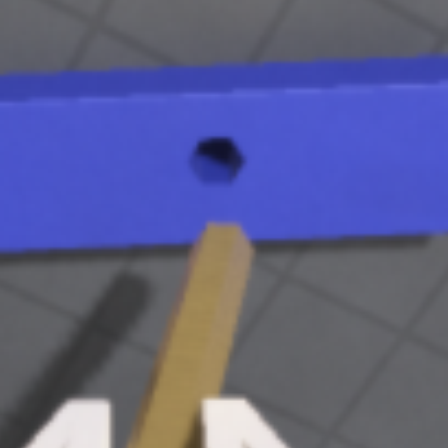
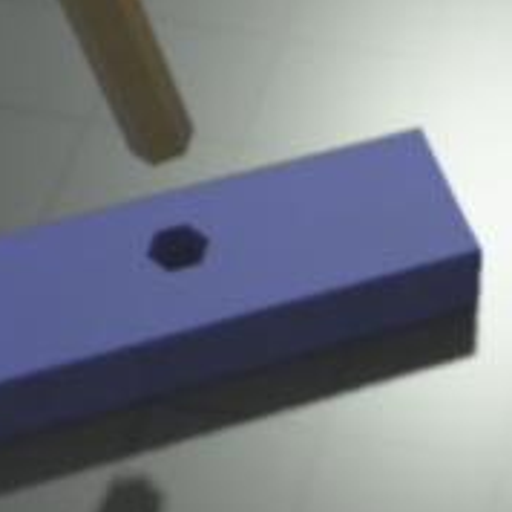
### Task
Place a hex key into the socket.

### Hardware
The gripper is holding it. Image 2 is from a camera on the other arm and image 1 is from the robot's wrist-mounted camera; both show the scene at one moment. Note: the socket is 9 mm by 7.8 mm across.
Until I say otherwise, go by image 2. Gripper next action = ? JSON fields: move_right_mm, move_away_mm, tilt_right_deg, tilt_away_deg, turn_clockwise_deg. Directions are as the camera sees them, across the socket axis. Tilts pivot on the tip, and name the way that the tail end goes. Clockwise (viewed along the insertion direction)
{"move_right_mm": -0.4, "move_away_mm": 2.0, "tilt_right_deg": 10, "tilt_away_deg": 1, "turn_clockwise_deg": -1}
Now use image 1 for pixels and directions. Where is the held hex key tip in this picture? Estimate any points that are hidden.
[223, 245]
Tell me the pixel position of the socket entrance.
[216, 161]
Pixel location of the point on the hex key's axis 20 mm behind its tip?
[201, 323]
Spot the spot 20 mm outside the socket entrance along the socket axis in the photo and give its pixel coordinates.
[222, 224]
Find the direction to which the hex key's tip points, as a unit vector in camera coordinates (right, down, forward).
[0.17, -0.42, 0.89]
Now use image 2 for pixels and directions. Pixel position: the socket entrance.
[178, 247]
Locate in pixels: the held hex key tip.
[164, 143]
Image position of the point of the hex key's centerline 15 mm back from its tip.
[127, 60]
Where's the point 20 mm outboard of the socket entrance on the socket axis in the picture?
[161, 145]
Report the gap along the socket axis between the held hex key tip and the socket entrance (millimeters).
22.3
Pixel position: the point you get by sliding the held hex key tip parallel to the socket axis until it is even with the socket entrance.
[182, 258]
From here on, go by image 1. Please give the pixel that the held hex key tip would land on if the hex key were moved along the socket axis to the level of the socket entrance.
[217, 173]
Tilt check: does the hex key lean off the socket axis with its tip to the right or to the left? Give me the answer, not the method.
right
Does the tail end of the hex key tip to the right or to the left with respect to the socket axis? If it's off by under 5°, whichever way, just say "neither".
left
